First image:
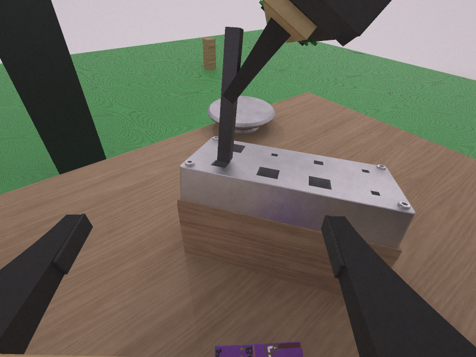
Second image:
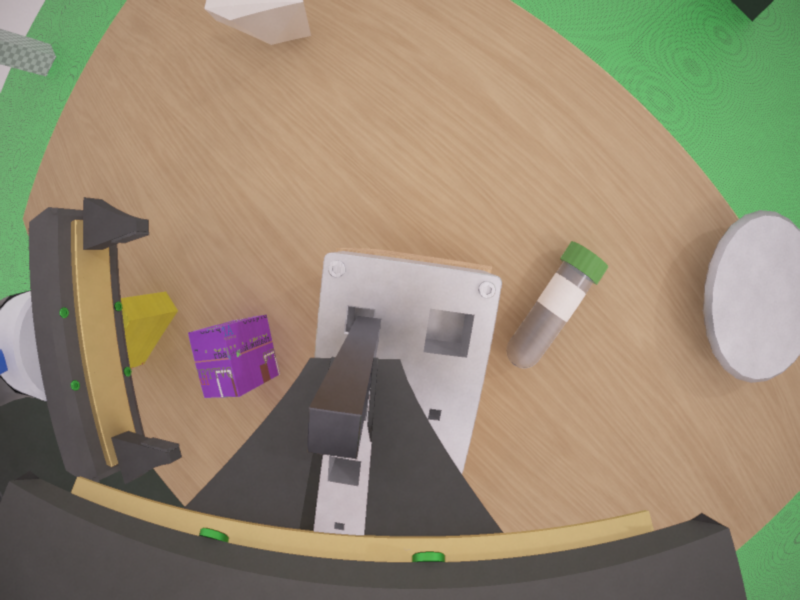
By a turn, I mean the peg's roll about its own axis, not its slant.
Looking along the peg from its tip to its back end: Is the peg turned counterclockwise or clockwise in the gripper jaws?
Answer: Counterclockwise
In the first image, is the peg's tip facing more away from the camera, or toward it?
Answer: Away
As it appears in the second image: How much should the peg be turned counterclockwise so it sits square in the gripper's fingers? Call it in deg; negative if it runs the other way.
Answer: 7
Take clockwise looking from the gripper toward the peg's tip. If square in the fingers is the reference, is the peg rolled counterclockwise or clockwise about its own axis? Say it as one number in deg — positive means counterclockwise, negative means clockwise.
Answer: -7
